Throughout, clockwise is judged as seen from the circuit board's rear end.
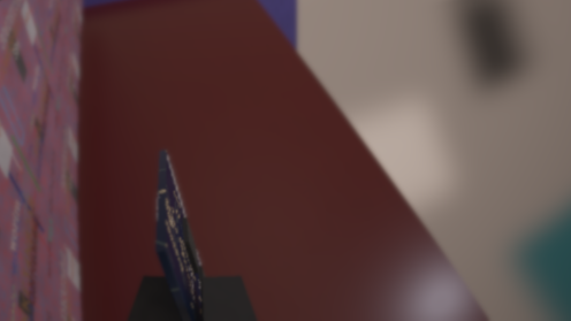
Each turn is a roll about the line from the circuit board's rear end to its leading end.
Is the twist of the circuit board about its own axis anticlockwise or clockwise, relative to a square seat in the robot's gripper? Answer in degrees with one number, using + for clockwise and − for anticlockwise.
-14
